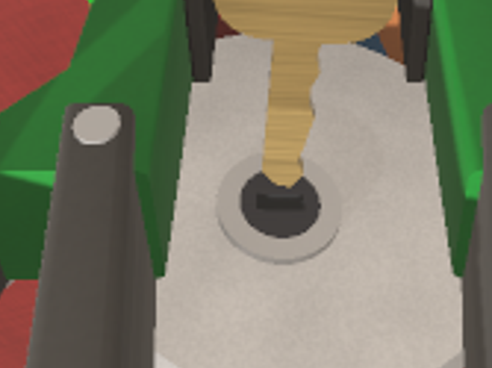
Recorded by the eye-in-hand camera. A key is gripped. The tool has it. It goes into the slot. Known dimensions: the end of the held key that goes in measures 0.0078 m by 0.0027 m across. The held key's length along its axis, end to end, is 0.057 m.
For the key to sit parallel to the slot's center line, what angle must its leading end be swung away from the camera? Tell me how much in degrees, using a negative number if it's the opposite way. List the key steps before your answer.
Leading end at (284, 179)
30 mm back along its center line: (300, 38)
If it were straight, that would be at (310, 52)
The difference has a component of 12.8 px further from the camera
At about 4.9 px/mm, that's 12.8 / 4.9 = 2.6 mm
Its rear end leans asin(2.6 / 30) = 5° that way, so its leading end points nearer to the camera
Answer: 5
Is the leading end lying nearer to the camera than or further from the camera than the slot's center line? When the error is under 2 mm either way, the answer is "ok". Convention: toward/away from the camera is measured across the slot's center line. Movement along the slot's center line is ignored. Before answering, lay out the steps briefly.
Leading end at (284, 179), slot at (280, 202)
Gap along the axis ≈ 6.3 mm
Pushed straight in, it lands at (280, 202)
Its miss has a component of 0.2 px nearer to the camera
Scale that way ≈ 5.01 px/mm
Offset = 0.2 / 5.01 = 0.0 mm
Answer: ok
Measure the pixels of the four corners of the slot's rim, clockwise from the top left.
(255, 193), (303, 195), (304, 211), (256, 209)
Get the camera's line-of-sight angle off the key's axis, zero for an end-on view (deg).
42°
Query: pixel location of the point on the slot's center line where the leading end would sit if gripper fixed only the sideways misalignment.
(284, 179)
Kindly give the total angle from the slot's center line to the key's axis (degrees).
6°
